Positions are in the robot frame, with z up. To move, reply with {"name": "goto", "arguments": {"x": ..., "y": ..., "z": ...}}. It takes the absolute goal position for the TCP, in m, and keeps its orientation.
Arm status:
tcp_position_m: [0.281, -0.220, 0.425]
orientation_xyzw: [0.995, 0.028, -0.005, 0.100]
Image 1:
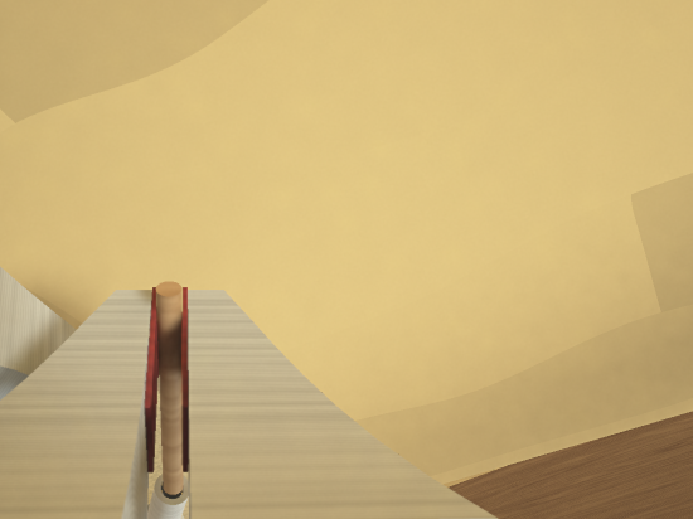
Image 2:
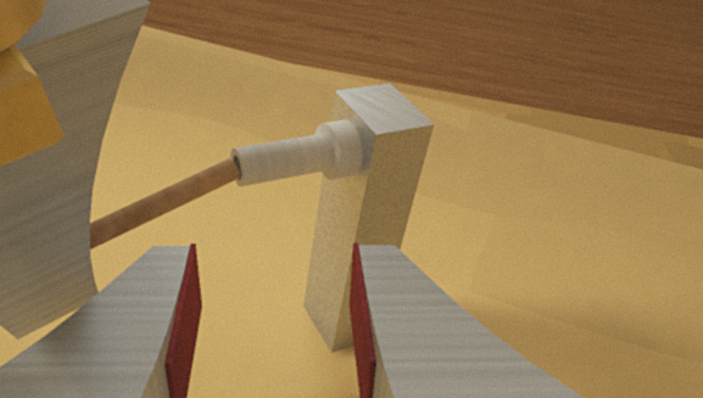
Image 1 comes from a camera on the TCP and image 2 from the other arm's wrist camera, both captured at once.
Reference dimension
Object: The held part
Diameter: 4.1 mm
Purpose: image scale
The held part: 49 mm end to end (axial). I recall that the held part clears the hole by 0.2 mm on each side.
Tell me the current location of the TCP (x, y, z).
[0.281, -0.220, 0.425]
